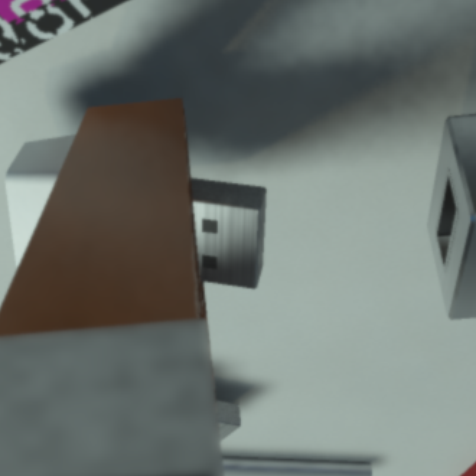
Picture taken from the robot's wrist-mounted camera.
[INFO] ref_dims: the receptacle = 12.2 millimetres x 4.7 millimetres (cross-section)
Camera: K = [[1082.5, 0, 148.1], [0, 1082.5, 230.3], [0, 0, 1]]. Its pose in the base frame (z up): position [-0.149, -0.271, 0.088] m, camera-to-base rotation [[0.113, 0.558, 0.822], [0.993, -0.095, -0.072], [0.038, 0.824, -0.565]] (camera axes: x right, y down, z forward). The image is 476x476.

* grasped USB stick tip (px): [261, 239]
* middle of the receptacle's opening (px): [446, 222]
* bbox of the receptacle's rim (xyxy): [437, 173, 457, 268]
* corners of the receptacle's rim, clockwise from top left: [448, 173], [457, 208], [444, 268], [437, 234]
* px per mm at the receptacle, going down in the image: 8.7
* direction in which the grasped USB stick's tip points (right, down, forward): [0.97, 0.13, -0.22]
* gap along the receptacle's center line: 21 mm
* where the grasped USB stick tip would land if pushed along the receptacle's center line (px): [446, 221]
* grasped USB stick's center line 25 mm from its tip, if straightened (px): [49, 259]
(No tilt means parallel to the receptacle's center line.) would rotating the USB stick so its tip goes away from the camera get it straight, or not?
yes
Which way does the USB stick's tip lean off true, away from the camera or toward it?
Toward
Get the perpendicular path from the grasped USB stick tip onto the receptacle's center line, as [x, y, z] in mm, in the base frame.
[0.0, 0.0, 0.1]
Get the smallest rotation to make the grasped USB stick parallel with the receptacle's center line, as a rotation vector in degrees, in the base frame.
[-16, 0, 0]
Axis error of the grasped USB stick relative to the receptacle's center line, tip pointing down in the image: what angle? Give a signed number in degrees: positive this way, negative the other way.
+13.2
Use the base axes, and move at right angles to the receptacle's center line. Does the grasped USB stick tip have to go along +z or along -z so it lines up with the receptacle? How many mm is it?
0 mm
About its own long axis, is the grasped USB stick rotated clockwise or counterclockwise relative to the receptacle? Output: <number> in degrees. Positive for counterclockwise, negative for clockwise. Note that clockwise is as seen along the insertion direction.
+18.6
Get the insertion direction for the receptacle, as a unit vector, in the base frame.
[0.00, 1.00, 0.00]
